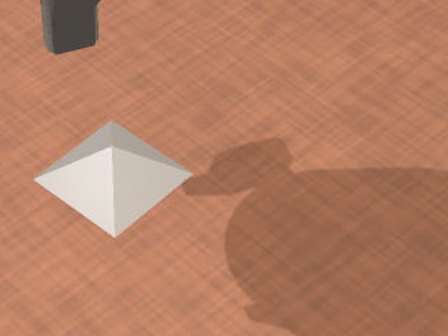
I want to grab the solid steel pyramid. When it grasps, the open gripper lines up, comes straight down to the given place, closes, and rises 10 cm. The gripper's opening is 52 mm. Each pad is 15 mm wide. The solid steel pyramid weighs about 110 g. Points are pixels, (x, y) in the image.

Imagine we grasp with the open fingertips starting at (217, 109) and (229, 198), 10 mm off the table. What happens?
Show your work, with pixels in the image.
Way in: clear.
Between the pads: nothing. They close 25 mm to the side of it.
Answer: The fingers miss it, and close on air.
